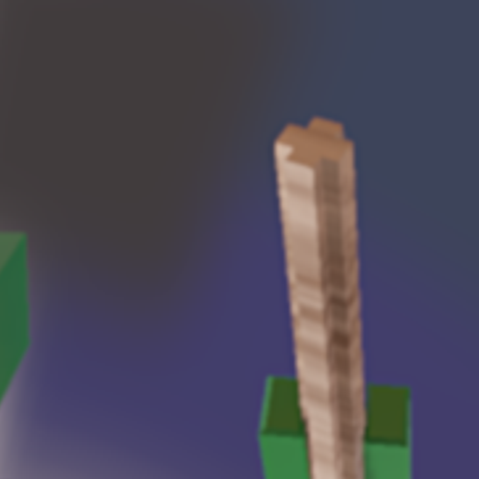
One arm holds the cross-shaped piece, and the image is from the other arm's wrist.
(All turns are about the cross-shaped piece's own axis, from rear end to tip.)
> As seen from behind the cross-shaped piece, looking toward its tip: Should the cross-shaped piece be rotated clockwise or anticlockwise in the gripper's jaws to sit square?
Clockwise
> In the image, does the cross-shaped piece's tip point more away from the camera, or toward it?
Toward
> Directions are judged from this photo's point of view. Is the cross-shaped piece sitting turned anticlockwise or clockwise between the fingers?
Clockwise
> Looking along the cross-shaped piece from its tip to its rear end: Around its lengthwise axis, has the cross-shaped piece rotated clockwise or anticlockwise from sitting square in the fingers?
Clockwise
